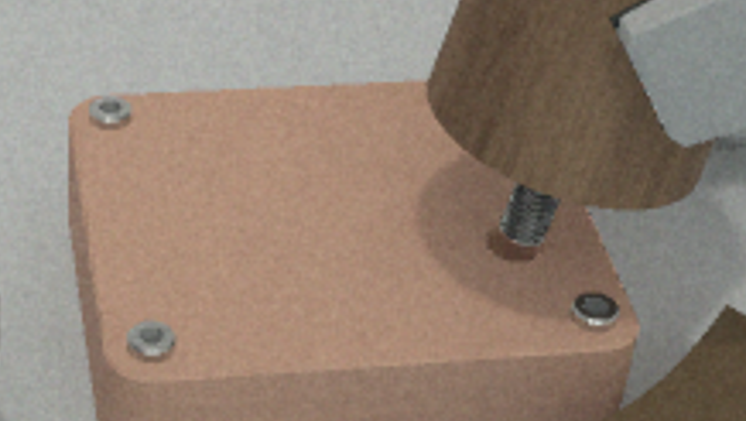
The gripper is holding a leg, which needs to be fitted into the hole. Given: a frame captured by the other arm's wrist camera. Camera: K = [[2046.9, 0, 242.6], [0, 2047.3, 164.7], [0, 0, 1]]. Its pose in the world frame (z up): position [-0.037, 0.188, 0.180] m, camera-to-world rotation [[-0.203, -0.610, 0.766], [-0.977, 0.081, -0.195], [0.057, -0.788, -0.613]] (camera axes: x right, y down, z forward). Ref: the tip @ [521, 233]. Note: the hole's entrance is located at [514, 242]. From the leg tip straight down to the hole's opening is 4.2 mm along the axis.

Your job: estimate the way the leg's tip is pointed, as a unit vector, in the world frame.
[-0.04, 0.20, -0.98]

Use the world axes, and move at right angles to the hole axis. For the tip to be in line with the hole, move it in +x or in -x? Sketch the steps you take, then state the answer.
Move right ≈ -0.7 mm, along [-0.41, -0.91, 0.00]
Move away from the camera ≈ 3.1 mm, along [0.91, -0.41, 0.00]
x: -0.7 × -0.41 + 3.1 × 0.91 = 3.1 mm
So: +x

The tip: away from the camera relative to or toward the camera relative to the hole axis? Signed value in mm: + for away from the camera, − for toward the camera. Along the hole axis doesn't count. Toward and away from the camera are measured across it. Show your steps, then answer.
Tip at [521, 233], hole at [514, 242]
Gap along the axis ≈ 4.2 mm
Pushed straight in, it lands at [516, 259]
Its miss has a component of 15.6 px toward the camera
Scale that way ≈ 5.09 px/mm
Offset = 15.6 / 5.09 = 3.1 mm
So: -3.1

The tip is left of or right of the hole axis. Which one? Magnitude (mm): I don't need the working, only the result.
right, 0.7 mm

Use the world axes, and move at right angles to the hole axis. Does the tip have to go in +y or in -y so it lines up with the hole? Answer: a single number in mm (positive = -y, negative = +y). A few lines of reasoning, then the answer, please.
Move right ≈ -0.7 mm, along [-0.41, -0.91, 0.00]
Move away from the camera ≈ 3.1 mm, along [0.91, -0.41, 0.00]
y: -0.7 × -0.91 + 3.1 × -0.41 = -0.6 mm
So: 0.6

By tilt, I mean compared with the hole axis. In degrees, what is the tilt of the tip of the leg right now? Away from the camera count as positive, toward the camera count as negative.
-7°

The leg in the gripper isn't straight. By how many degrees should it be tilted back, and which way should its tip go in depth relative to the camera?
7°, tip away from the camera

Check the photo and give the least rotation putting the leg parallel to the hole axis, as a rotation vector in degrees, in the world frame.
[-11, -2, 0]

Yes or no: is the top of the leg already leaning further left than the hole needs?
no

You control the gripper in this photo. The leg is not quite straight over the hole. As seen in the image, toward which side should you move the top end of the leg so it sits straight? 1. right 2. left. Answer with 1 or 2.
2

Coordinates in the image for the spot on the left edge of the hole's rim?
[488, 238]

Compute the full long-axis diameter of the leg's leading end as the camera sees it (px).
47 px

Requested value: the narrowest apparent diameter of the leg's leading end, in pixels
24 px

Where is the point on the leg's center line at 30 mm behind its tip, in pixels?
[603, 24]

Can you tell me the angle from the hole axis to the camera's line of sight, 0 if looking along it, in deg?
51°

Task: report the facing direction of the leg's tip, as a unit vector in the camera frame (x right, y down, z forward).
[-0.24, 0.81, 0.53]

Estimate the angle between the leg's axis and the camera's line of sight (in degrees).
59°

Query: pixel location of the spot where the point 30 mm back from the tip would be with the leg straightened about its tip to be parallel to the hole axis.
[558, 29]
